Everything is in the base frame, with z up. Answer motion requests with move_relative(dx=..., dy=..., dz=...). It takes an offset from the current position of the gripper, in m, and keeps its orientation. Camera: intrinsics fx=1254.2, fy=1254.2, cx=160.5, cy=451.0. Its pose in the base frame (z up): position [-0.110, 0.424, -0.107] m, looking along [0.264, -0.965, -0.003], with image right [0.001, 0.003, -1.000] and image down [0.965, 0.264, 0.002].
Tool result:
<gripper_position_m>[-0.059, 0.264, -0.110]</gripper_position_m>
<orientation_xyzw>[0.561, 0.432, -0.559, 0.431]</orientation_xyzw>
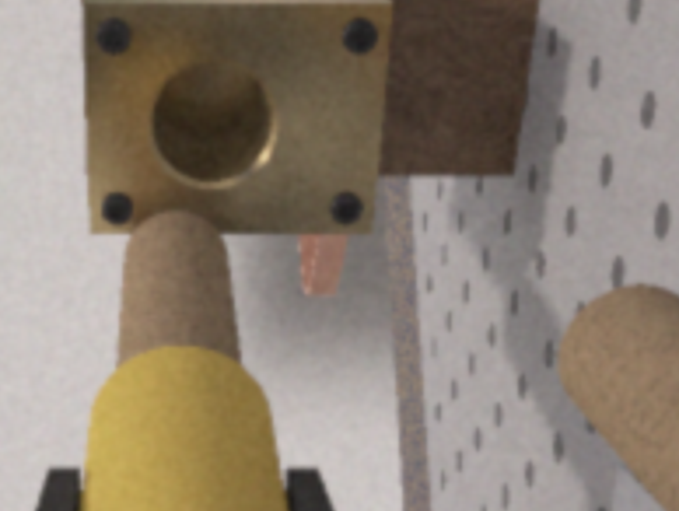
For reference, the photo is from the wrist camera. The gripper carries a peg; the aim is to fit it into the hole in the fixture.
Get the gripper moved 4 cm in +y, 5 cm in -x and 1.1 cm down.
move_relative(dx=-0.050, dy=0.040, dz=-0.011)
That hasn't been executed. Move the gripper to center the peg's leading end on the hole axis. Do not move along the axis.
move_relative(dx=-0.025, dy=0.007, dz=-0.007)
